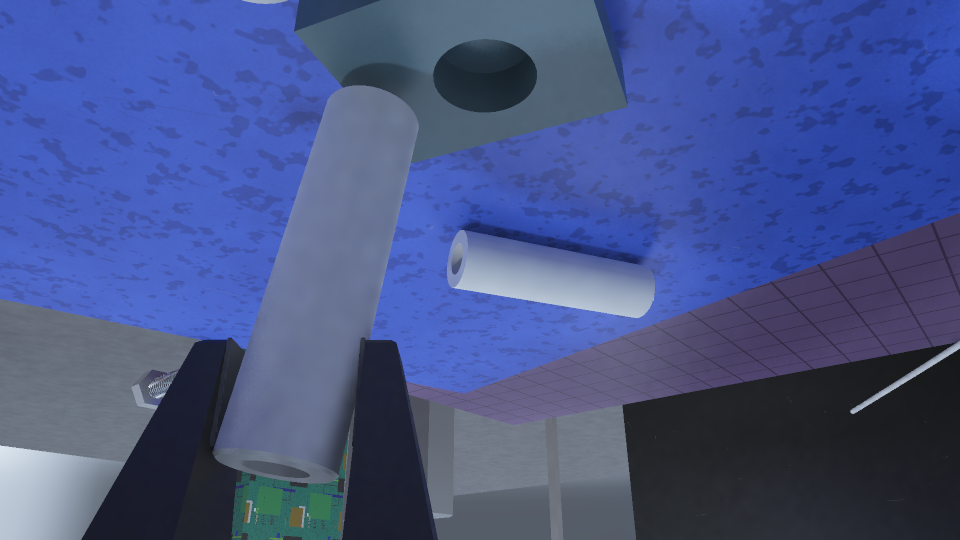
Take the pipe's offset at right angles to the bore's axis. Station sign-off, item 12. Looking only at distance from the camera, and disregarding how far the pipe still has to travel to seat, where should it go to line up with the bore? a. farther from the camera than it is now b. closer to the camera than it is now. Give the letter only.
b
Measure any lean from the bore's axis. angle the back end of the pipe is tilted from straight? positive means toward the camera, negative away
+2°
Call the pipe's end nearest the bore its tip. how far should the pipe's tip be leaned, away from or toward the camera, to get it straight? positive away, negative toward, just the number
-2°
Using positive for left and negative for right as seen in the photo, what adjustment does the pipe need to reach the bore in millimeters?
-23.4 mm
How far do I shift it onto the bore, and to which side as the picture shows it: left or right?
23.4 mm to the right
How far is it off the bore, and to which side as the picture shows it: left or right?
23.4 mm to the left
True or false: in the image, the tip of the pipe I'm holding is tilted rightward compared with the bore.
True
